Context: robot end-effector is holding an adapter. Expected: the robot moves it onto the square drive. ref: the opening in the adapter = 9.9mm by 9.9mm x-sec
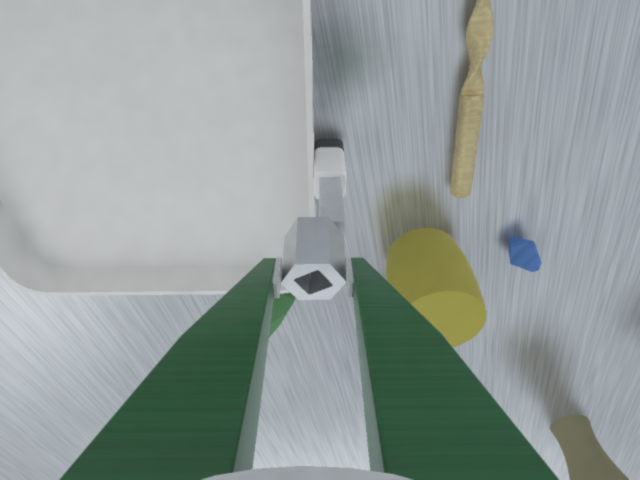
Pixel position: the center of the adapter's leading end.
[314, 235]

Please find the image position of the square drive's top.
[331, 232]

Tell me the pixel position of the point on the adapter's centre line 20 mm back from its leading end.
[313, 277]

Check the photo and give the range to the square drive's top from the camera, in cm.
15.5 cm

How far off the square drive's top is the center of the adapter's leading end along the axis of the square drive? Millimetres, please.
2.2 mm

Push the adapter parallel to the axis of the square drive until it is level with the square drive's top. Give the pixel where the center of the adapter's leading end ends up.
[314, 231]

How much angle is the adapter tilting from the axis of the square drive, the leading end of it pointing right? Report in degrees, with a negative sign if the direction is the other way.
0

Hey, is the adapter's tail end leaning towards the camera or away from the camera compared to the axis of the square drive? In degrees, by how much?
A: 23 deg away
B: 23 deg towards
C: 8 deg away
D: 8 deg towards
C

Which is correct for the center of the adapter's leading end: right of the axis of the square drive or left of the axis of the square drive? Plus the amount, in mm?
Left, 6.5 mm

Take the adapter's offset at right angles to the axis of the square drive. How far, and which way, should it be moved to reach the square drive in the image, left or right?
6.5 mm right

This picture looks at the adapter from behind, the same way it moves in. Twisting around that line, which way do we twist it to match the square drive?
Clockwise.
